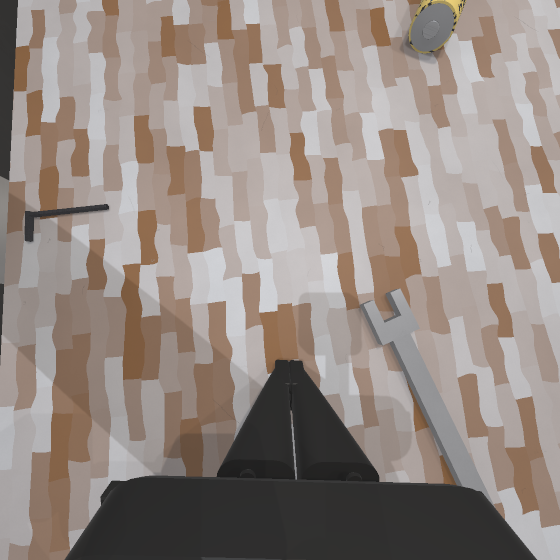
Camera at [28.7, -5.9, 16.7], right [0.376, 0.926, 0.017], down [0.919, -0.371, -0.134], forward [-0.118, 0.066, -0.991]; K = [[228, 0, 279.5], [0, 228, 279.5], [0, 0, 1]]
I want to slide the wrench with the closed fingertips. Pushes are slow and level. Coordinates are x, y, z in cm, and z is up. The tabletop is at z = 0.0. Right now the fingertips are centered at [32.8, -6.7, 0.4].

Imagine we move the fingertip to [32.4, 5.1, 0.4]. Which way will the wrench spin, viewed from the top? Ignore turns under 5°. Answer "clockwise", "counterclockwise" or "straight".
clockwise

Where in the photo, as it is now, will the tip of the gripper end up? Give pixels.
[437, 300]

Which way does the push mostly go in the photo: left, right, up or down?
right

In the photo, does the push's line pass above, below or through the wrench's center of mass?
Above it
